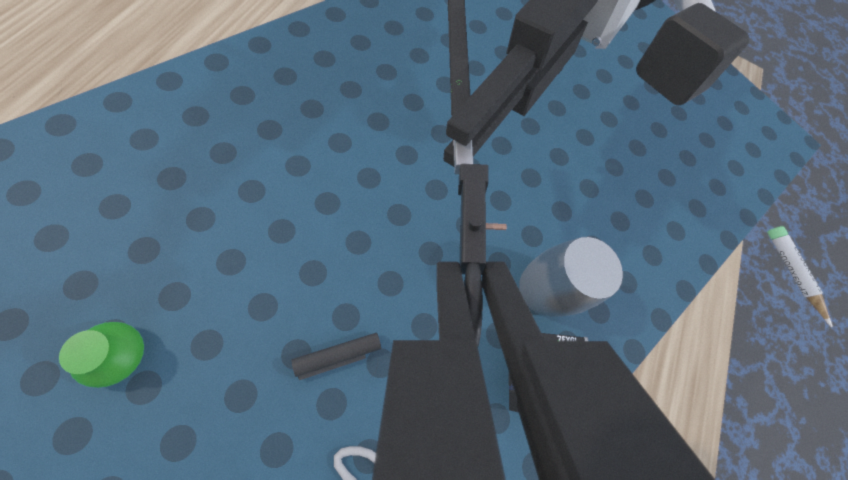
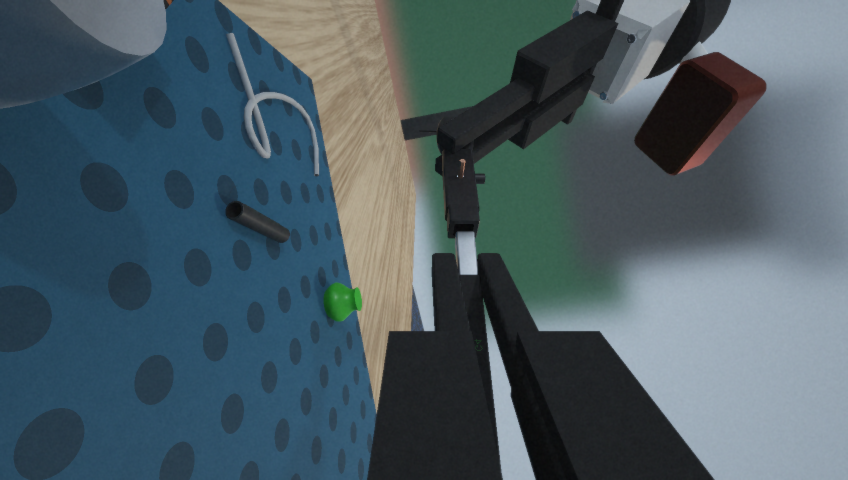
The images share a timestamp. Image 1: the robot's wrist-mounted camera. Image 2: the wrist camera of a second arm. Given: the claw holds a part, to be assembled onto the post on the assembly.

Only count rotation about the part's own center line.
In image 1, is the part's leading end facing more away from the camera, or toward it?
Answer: away
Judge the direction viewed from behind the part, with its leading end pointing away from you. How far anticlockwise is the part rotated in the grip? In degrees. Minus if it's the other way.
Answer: 0.0
